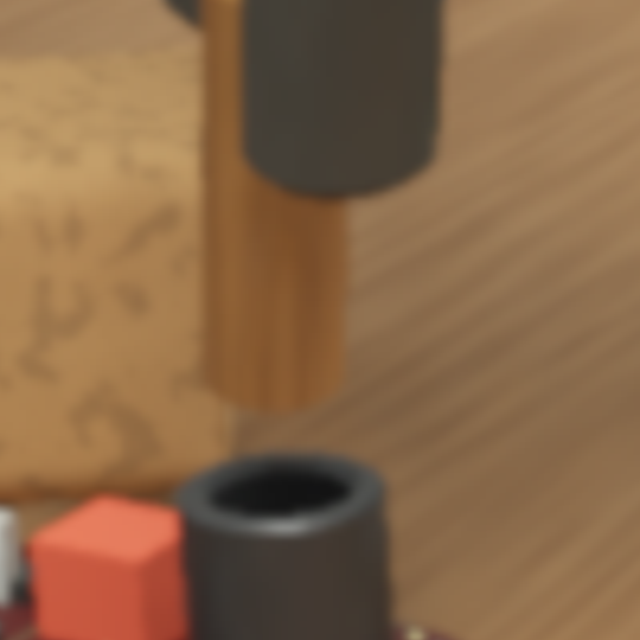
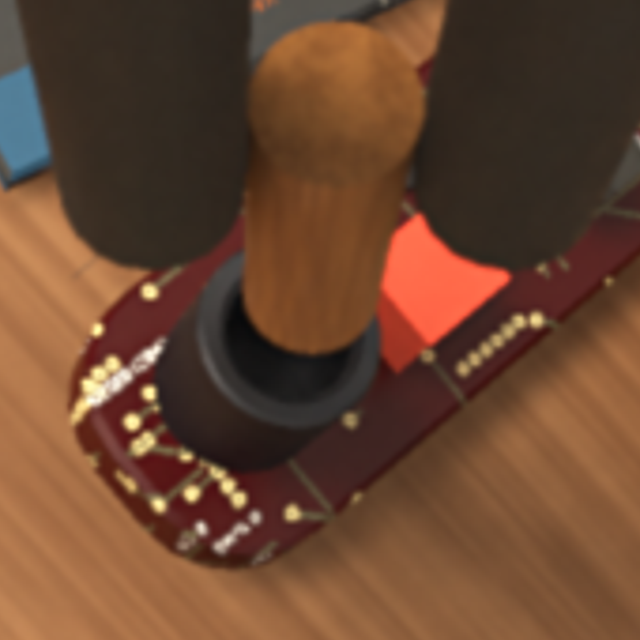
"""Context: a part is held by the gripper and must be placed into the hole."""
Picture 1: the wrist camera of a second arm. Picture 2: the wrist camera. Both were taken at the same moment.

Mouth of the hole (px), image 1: x=280, y=487
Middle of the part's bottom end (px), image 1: x=272, y=371
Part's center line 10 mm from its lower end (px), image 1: x=274, y=257
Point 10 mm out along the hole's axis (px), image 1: x=272, y=362
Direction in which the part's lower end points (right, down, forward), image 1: [0.01, 0.82, 0.57]
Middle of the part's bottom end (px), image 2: x=311, y=286
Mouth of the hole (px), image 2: x=292, y=331
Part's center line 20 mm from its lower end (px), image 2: x=324, y=187
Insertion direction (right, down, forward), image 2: [-0.26, 0.16, 0.95]
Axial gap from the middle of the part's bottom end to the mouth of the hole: 9.8 mm
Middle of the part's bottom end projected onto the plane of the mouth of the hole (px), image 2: x=275, y=326
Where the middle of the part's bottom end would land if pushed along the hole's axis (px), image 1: x=281, y=494
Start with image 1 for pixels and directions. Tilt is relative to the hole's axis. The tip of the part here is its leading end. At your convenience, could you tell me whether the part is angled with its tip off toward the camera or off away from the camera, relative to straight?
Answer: Away
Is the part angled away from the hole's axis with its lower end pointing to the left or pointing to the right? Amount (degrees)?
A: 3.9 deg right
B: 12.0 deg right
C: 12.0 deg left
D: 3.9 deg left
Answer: D
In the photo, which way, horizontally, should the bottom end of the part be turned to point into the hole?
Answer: Right
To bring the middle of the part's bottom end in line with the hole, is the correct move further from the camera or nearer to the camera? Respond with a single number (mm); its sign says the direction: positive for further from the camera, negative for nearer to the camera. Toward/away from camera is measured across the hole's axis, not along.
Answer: 1.5
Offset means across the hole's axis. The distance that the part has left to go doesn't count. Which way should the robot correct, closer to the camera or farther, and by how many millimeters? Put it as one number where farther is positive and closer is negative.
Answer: +1.5 mm
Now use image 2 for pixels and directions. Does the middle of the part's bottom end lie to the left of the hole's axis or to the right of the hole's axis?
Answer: Left
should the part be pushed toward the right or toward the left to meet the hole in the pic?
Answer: toward the right
